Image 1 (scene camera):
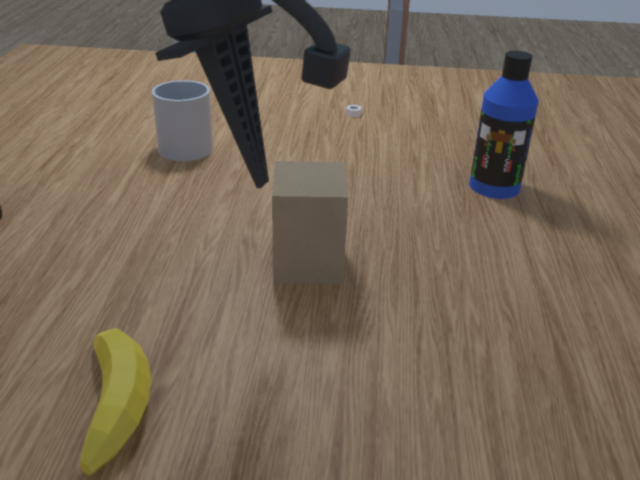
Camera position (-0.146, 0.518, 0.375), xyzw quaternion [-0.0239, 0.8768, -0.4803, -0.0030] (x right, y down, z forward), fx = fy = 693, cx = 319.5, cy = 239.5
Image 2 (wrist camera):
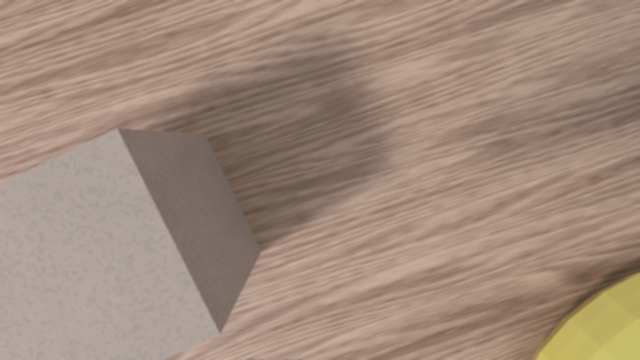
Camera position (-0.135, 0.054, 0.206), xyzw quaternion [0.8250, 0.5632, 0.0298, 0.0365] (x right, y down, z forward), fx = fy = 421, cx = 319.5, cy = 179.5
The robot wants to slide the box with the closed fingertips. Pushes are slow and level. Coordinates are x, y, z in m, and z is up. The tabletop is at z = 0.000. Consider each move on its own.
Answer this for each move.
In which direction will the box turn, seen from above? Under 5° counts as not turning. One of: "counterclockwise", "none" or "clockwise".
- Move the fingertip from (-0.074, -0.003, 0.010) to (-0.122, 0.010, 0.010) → counterclockwise
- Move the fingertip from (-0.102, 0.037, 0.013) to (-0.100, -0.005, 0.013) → clockwise
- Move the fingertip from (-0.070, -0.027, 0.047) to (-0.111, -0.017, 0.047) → counterclockwise
